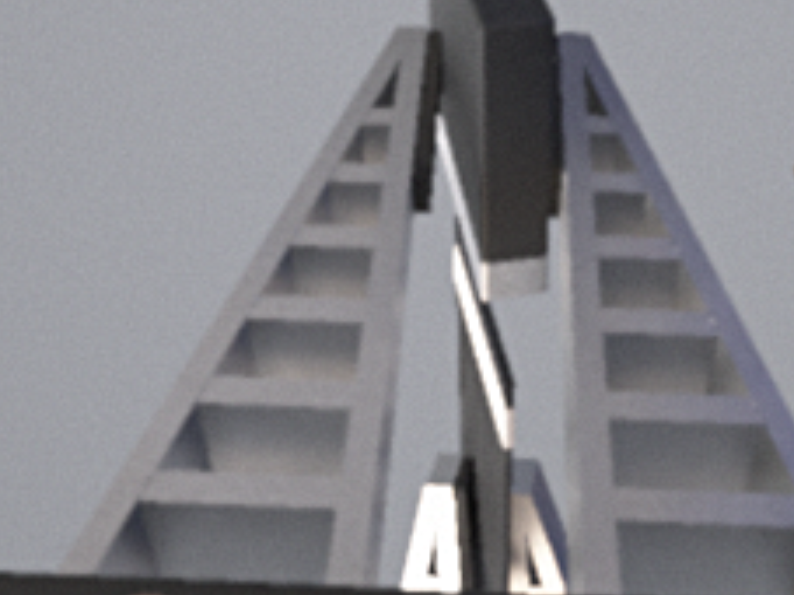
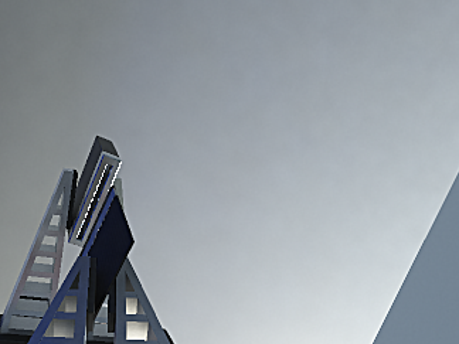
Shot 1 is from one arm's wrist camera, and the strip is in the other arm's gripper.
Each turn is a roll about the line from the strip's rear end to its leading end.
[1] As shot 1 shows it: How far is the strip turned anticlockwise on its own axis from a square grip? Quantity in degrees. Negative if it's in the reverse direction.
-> 22.2
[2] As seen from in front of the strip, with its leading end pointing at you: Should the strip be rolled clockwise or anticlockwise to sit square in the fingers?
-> clockwise
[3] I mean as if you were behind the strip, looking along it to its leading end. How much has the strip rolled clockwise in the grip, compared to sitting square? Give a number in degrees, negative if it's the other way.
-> 22.2
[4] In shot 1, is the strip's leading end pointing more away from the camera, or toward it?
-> toward
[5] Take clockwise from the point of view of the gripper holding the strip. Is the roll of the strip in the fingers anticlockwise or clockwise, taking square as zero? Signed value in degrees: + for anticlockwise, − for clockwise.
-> -22.2
